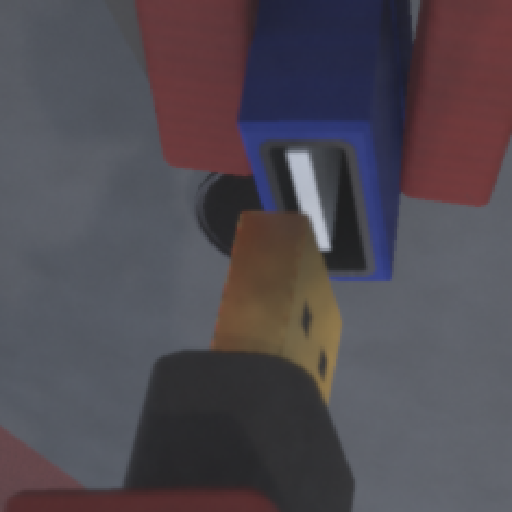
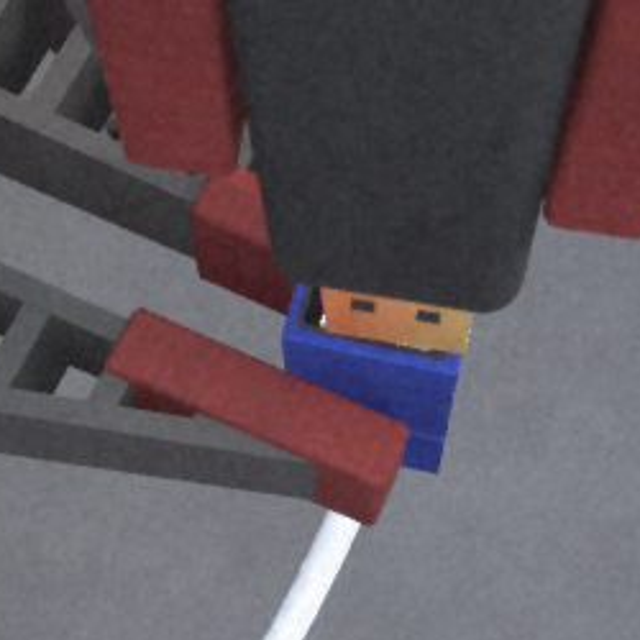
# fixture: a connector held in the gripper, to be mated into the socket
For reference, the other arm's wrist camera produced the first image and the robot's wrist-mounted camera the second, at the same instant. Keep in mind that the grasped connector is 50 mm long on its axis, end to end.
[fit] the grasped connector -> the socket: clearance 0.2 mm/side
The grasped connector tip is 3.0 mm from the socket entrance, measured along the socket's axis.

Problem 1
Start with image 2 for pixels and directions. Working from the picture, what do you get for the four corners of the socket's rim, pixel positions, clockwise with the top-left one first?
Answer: [315, 275], [452, 305], [442, 353], [303, 323]
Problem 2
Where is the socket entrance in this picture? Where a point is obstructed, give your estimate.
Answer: [378, 314]
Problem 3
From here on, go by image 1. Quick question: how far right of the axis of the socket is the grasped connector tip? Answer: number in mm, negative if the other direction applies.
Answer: -1.2
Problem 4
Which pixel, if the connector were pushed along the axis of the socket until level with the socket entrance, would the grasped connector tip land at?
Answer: [300, 233]
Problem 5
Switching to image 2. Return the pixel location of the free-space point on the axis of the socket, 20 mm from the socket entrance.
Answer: [385, 165]
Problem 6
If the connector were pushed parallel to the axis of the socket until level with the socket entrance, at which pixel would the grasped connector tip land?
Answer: [397, 337]
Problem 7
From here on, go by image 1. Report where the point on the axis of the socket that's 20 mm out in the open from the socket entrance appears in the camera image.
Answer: [286, 489]
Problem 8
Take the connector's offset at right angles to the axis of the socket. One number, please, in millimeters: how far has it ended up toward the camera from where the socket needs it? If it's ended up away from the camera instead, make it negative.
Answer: -2.4 mm
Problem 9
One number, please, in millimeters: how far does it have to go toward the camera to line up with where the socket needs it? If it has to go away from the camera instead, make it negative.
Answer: +2.4 mm
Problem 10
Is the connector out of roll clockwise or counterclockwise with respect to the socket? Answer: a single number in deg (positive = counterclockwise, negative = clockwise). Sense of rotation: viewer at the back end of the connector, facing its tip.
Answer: 2
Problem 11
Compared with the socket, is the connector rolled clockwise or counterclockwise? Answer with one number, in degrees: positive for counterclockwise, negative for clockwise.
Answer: 2
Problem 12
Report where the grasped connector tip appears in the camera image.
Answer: [295, 270]
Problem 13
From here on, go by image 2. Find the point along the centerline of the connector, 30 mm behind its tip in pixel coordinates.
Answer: [405, 74]
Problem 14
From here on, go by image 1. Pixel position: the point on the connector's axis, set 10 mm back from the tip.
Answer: [270, 398]
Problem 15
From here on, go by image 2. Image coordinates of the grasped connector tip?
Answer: [399, 320]
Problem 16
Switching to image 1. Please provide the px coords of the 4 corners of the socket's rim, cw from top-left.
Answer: [267, 146], [345, 146], [367, 271], [302, 270]
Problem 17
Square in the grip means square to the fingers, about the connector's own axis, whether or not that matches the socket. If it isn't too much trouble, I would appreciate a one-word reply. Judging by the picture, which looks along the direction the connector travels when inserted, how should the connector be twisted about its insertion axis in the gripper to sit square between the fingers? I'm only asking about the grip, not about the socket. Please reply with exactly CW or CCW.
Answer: CCW
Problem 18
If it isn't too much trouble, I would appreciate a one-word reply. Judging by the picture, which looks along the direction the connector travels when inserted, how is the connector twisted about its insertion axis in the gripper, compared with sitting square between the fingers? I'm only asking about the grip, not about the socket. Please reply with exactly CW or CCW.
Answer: CW
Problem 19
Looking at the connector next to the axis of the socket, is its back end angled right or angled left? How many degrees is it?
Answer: Left, 3°
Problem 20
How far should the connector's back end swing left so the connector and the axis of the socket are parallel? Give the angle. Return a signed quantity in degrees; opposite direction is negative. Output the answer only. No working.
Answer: -3
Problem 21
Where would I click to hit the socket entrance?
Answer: [321, 214]
